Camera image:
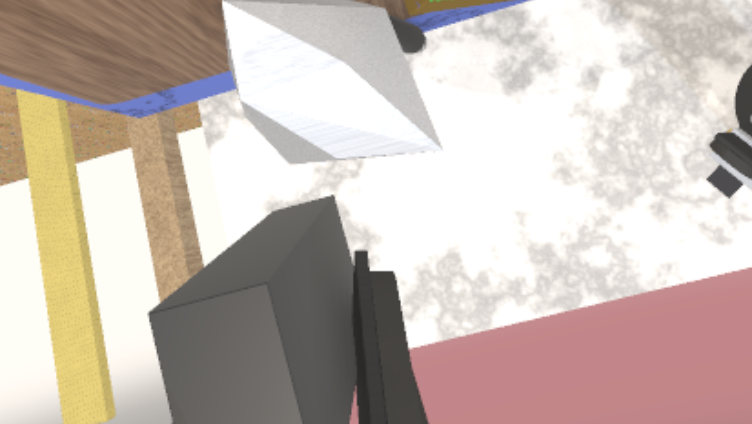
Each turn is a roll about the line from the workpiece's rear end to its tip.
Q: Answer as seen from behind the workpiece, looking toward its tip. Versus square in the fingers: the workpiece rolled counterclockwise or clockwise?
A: Counterclockwise

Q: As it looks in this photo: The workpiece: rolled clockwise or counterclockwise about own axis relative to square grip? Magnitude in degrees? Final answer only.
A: Counterclockwise, 16°

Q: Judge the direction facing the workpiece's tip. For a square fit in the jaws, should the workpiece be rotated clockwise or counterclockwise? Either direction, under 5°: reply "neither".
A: Counterclockwise
